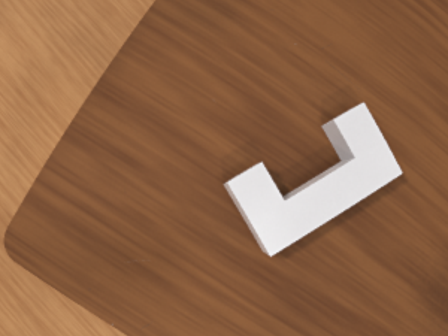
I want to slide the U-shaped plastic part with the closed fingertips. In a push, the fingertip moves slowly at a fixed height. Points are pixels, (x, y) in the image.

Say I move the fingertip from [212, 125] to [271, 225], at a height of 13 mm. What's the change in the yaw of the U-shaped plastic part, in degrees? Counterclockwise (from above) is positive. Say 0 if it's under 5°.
37
